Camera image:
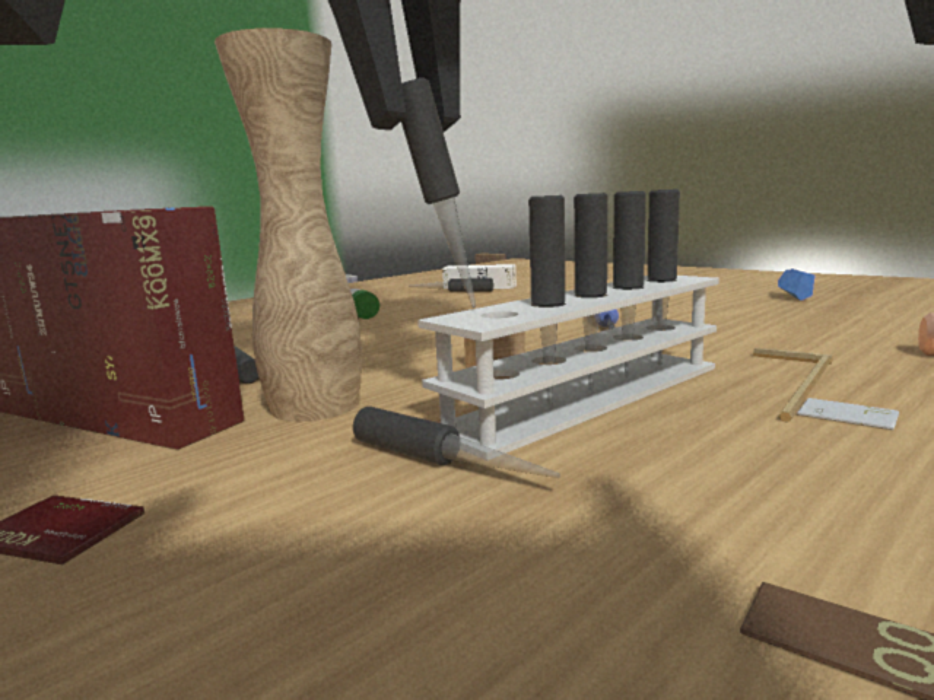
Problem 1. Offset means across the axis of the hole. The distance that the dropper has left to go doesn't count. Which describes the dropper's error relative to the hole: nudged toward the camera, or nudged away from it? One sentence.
It's nudged away from the camera.
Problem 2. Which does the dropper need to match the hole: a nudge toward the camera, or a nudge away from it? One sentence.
It needs a nudge toward the camera.
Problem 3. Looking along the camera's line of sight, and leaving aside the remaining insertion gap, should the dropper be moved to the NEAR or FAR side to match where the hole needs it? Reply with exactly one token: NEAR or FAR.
NEAR
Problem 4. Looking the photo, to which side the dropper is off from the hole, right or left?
Left
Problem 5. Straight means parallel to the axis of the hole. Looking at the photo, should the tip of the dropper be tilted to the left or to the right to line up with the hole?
To the left.
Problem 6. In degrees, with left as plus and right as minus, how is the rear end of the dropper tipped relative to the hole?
+13.3°
